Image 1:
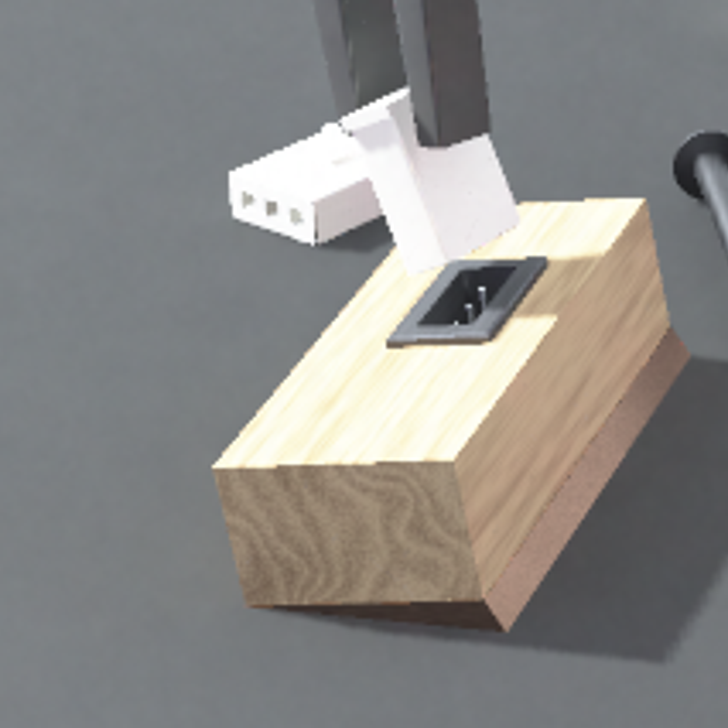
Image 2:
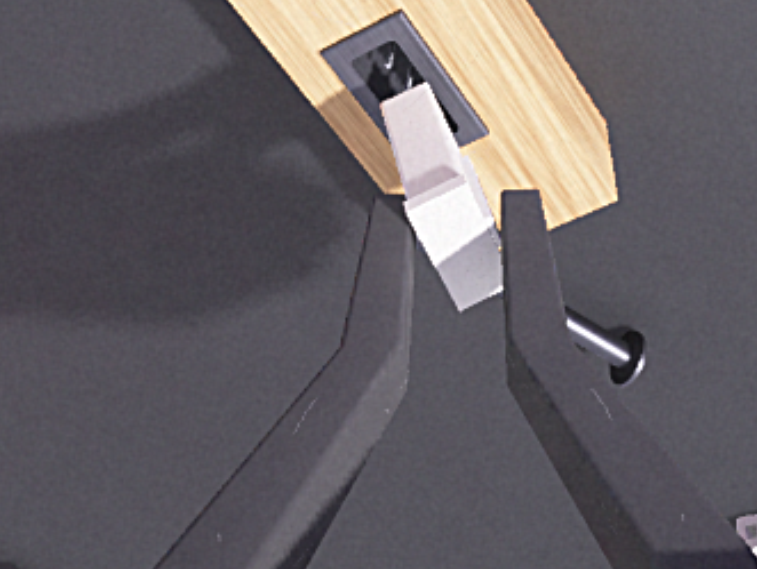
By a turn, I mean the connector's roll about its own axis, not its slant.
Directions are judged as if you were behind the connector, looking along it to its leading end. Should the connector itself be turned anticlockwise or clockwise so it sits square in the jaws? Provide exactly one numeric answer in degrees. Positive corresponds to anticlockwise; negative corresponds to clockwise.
-18
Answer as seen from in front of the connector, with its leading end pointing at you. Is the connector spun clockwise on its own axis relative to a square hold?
Yes
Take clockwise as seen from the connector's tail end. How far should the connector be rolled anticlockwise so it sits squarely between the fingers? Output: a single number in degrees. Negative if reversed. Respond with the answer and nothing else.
-18
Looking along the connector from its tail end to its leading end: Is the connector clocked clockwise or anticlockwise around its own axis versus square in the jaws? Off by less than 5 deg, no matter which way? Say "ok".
Anticlockwise
